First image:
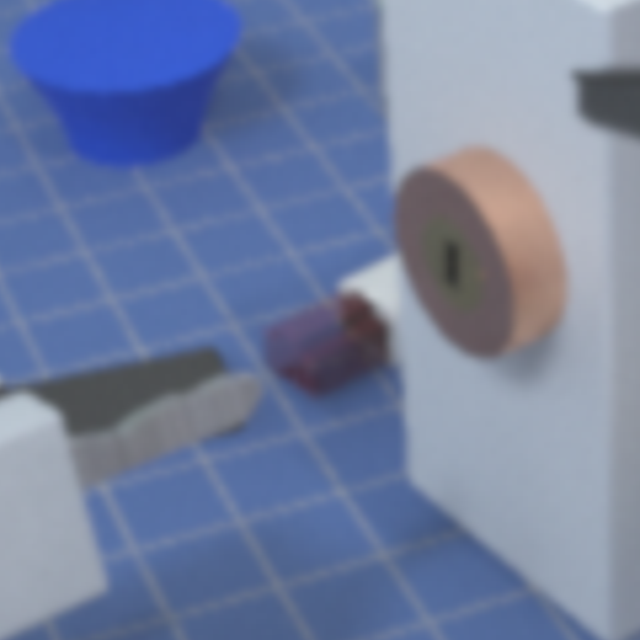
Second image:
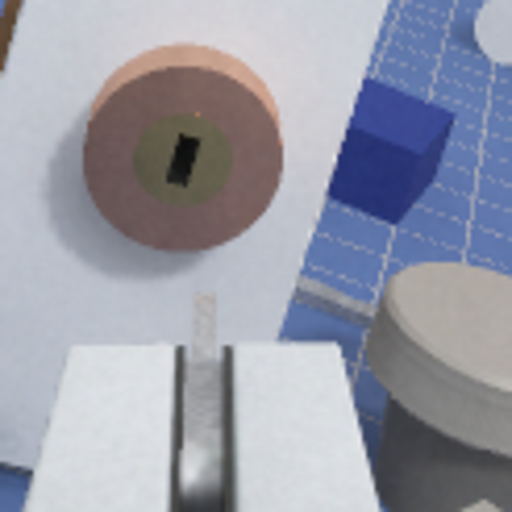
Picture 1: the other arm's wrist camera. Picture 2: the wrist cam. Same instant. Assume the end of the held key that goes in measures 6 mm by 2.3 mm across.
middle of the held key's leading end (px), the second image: (204, 300)
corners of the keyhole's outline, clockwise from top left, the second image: (179, 133), (201, 139), (186, 187), (164, 181)
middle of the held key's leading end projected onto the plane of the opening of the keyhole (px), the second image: (206, 182)
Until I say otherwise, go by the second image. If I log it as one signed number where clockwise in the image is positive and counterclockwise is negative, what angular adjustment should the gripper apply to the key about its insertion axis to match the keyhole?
16°
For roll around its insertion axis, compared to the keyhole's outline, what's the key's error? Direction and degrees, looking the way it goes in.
Counterclockwise 16°
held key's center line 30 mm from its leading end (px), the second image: (202, 468)
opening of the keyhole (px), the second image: (183, 160)
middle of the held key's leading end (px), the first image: (257, 383)
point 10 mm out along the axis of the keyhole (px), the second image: (181, 195)
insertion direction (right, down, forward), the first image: [0.78, -0.28, 0.56]
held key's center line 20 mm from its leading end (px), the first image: (100, 450)
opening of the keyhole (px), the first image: (452, 264)
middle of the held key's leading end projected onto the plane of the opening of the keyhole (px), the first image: (470, 292)
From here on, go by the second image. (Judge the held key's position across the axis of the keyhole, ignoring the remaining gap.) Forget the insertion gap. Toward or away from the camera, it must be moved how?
Toward the camera
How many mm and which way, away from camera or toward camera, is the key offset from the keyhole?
2.9 mm away from the camera.
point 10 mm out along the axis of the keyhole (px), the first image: (382, 294)
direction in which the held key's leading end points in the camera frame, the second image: [-0.06, -0.23, 0.97]
